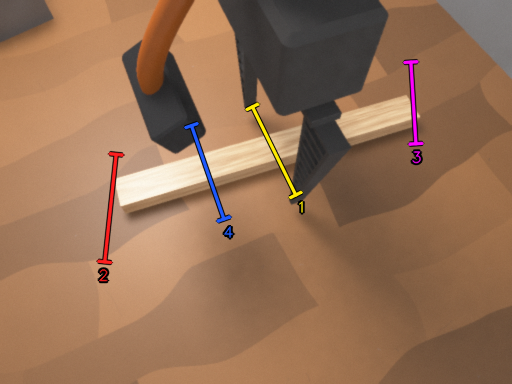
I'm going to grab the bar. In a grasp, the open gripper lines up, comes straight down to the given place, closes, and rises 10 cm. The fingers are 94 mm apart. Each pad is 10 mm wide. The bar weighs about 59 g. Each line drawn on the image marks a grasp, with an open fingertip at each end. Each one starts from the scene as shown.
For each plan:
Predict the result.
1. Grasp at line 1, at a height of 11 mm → It's held firmly, and lifts cleanly.
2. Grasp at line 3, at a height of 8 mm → A finger catches its edge, and pushes it aside.
